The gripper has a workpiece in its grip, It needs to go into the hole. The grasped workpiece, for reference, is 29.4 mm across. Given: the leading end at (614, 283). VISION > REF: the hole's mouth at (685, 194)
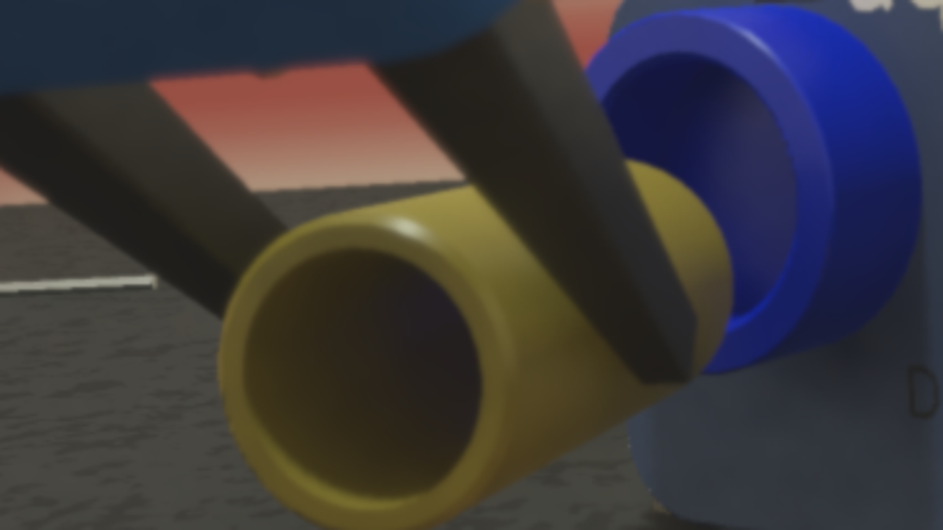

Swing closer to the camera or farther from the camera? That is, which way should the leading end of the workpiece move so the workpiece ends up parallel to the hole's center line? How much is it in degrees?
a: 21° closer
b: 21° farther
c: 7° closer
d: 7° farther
a

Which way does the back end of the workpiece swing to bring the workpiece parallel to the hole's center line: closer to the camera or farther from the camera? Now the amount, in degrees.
Farther, 21°

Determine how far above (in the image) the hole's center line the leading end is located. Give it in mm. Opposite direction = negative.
-9

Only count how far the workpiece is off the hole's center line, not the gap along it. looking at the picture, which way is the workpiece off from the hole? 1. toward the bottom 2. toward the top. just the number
1
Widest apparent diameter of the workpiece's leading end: 249 px
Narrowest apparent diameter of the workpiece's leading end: 230 px
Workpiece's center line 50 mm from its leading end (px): (418, 357)
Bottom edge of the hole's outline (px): (710, 327)
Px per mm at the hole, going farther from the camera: 6.1
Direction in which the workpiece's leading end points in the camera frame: [0.24, -0.05, 0.97]
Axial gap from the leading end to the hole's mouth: 13 mm
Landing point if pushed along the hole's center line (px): (689, 267)
